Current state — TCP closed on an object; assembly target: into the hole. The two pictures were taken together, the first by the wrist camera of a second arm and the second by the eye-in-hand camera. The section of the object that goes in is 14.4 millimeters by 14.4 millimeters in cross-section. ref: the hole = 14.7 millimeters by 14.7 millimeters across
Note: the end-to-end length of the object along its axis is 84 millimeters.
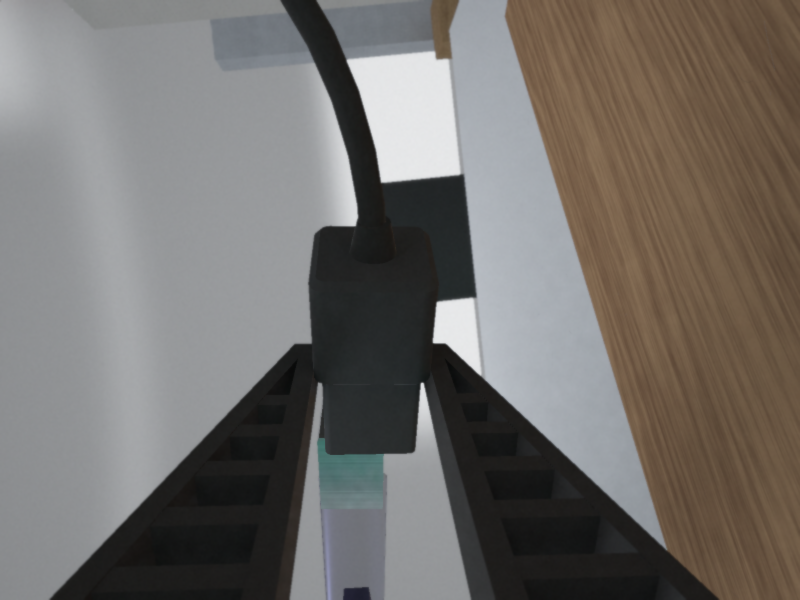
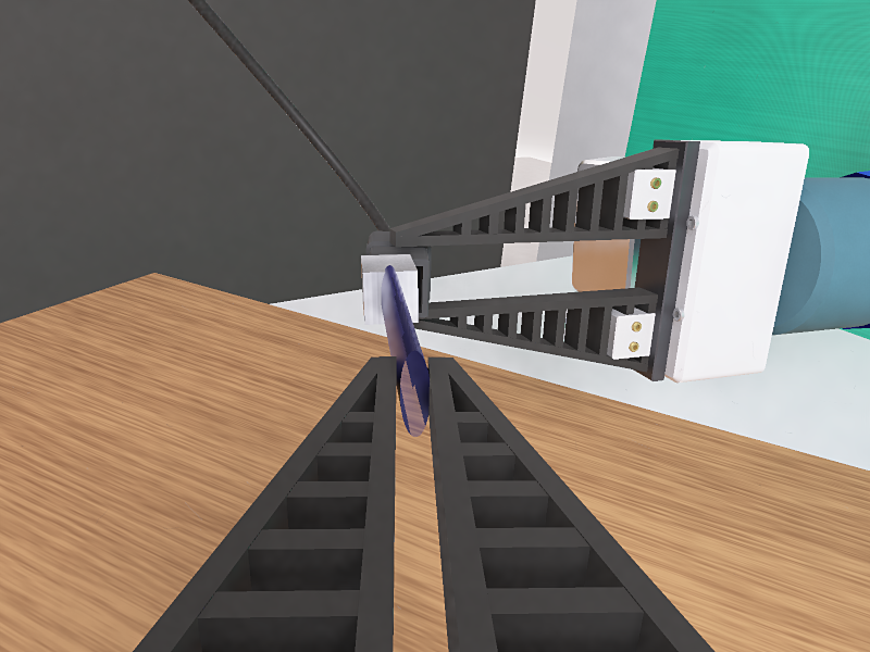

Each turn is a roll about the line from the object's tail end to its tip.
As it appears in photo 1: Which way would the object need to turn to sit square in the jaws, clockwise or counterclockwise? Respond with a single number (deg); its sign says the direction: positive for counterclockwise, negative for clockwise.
+2
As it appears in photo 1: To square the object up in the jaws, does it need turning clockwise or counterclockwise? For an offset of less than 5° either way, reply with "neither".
neither
